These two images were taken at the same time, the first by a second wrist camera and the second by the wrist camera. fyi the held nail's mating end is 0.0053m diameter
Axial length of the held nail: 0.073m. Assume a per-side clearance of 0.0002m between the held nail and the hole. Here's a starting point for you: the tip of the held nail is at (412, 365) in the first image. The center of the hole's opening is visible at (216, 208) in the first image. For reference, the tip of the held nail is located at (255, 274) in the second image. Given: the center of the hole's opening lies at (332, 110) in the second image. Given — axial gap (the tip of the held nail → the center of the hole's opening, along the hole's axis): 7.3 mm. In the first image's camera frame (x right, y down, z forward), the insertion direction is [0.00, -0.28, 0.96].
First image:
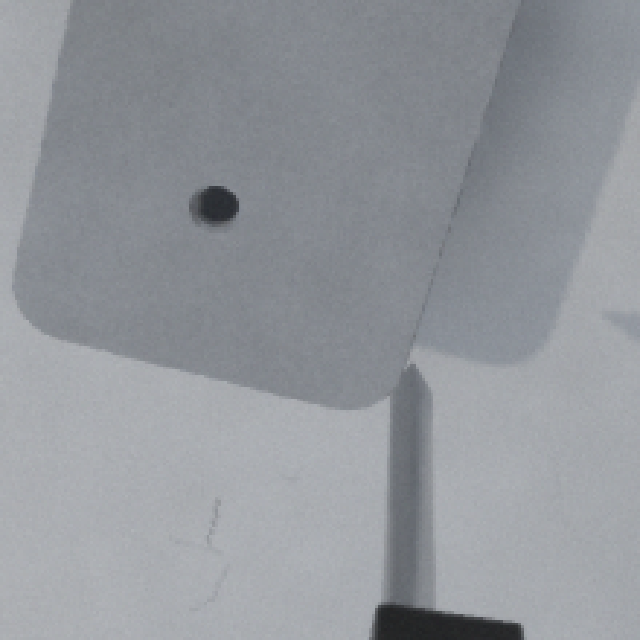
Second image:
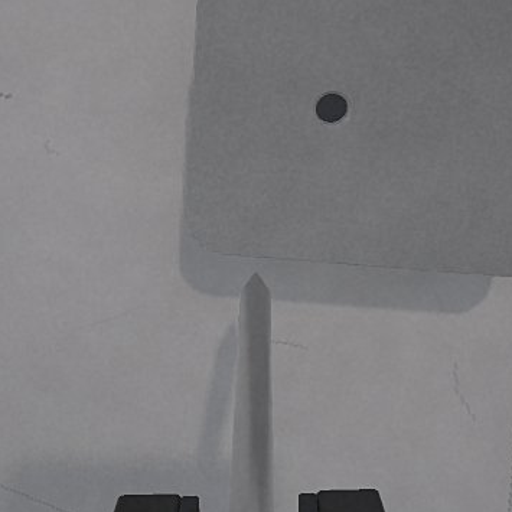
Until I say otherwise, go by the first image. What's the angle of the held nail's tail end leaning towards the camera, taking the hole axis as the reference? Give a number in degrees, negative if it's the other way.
-1
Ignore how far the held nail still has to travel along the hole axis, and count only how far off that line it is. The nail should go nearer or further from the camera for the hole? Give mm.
Nearer, 13 mm.
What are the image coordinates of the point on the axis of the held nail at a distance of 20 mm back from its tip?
(410, 459)
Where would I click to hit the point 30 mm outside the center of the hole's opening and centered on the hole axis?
(170, 321)
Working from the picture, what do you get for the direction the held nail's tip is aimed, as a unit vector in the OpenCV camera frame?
[0.00, -0.29, 0.96]
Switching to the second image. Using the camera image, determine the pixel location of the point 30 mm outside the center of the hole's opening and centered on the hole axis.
(351, 171)
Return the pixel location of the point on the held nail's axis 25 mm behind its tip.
(254, 351)
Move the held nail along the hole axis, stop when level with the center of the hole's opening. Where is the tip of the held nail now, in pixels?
(255, 255)
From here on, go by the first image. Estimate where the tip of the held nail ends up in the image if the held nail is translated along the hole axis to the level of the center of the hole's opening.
(412, 336)
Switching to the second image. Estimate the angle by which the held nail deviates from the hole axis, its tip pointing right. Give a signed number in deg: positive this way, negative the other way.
1
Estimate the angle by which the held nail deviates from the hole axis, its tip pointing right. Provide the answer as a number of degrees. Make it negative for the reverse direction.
1
